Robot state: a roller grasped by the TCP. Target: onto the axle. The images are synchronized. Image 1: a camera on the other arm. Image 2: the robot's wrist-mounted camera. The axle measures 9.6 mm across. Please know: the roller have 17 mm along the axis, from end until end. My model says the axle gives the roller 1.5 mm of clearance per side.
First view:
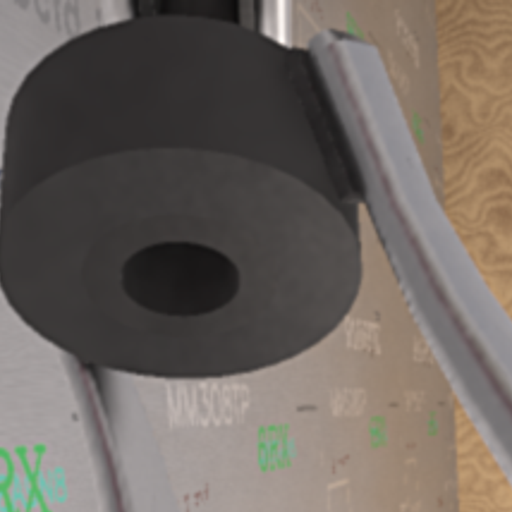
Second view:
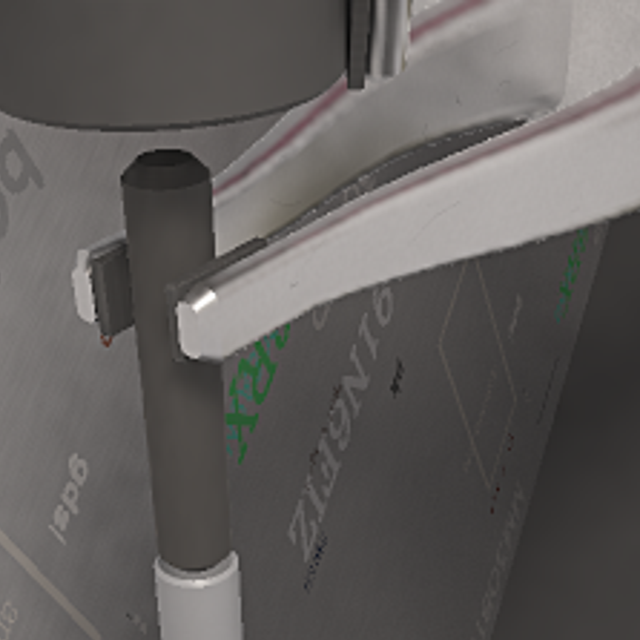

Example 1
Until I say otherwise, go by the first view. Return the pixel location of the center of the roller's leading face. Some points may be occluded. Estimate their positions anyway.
(182, 154)

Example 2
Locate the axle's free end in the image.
(200, 120)

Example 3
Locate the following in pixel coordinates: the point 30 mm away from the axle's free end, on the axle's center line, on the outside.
(199, 340)

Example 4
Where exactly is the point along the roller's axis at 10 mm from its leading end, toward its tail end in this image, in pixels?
(181, 227)

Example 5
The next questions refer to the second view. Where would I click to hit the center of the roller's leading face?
(161, 78)

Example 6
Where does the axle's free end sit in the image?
(164, 157)

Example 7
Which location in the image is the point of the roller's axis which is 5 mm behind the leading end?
(157, 25)

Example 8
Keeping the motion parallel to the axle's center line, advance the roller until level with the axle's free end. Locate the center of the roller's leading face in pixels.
(167, 148)

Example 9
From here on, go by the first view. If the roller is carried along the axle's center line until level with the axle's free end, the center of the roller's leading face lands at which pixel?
(182, 105)

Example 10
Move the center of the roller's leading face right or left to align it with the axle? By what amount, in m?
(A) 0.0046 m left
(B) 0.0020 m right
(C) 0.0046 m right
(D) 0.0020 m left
B

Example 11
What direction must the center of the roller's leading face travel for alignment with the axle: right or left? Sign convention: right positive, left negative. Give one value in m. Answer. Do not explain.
+0.0020

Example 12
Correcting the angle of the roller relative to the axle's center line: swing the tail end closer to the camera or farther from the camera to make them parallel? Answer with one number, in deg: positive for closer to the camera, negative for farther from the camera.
0

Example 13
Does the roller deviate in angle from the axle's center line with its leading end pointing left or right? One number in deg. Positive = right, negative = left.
0

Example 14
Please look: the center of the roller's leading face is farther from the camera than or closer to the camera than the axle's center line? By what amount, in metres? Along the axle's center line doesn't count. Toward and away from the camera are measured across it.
0.0022 m closer
